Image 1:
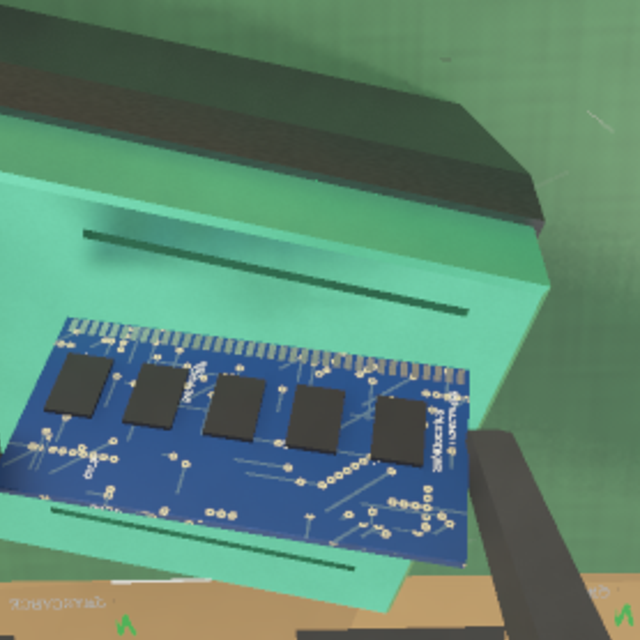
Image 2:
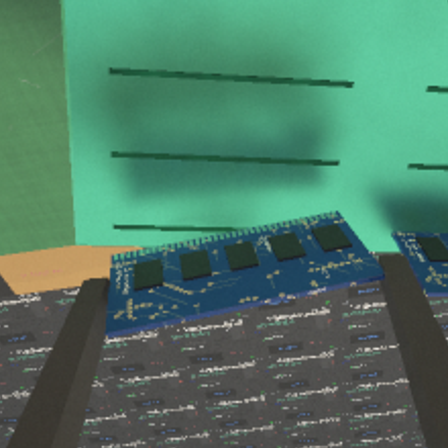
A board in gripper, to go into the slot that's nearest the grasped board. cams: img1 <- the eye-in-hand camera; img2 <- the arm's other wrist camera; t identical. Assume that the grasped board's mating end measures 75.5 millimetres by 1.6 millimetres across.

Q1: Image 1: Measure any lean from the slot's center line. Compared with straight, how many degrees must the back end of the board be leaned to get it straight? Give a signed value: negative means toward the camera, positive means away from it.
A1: -5.3°
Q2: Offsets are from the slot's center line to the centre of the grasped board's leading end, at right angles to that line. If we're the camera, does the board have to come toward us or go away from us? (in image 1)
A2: toward us
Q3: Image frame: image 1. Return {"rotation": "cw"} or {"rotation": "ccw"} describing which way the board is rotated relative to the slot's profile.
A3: {"rotation": "ccw"}
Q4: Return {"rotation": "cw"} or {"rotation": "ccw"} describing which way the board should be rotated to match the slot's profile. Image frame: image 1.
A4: {"rotation": "cw"}
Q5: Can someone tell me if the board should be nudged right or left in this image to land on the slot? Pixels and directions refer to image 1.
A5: It should be nudged right.
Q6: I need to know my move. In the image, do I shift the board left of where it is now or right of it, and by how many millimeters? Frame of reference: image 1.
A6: Right of it, 1.6 mm
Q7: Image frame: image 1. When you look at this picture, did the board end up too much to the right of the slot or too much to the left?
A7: left
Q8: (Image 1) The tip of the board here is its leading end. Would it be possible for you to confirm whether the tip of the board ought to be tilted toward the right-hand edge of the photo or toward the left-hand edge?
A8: It ought to be tilted toward the left-hand edge.
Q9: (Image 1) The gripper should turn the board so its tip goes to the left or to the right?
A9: So the tip goes to the left.
